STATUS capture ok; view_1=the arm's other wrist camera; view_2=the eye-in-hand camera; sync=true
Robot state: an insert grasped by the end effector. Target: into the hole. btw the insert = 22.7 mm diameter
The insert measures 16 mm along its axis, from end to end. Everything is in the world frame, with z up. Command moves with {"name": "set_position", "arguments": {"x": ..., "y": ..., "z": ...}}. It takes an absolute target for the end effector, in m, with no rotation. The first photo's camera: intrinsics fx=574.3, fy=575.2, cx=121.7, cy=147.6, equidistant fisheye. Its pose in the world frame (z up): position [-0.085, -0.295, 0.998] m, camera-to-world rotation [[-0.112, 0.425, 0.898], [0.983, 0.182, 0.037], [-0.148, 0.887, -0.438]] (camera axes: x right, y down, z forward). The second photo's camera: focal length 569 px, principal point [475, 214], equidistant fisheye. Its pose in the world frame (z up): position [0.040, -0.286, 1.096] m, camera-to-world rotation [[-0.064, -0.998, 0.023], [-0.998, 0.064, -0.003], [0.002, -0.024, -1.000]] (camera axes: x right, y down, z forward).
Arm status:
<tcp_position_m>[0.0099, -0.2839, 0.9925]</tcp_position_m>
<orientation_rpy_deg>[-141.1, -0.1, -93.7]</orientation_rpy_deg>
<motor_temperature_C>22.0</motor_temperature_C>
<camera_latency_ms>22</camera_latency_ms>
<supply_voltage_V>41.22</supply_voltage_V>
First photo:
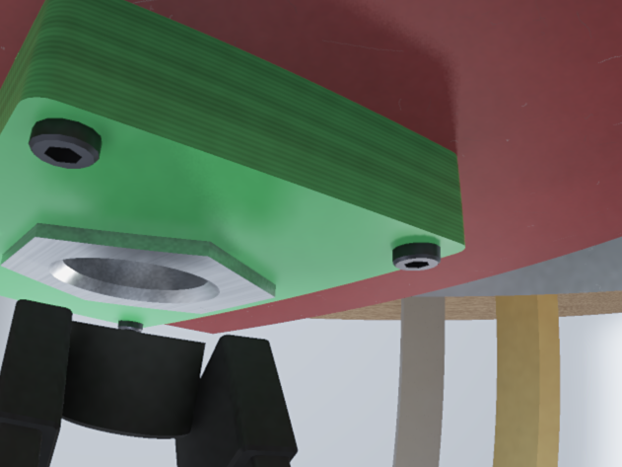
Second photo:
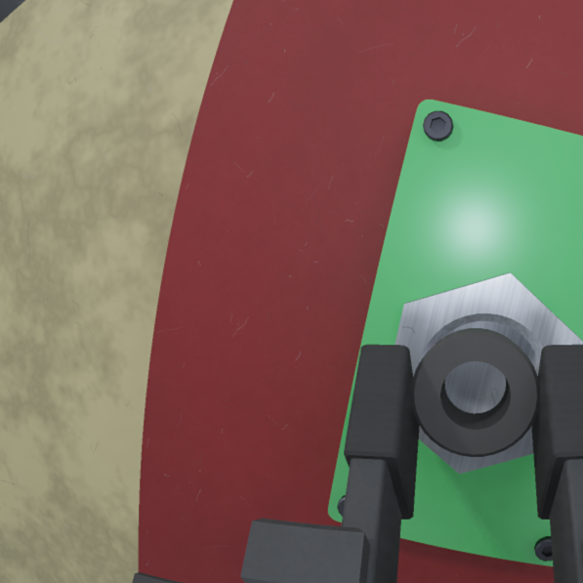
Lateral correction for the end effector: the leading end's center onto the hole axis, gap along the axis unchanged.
{"name": "set_position", "arguments": {"x": 0.0088, "y": -0.2857, "z": 0.9925}}
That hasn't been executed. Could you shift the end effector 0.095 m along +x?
{"name": "set_position", "arguments": {"x": 0.1049, "y": -0.2839, "z": 0.9925}}
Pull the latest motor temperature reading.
22.0 C
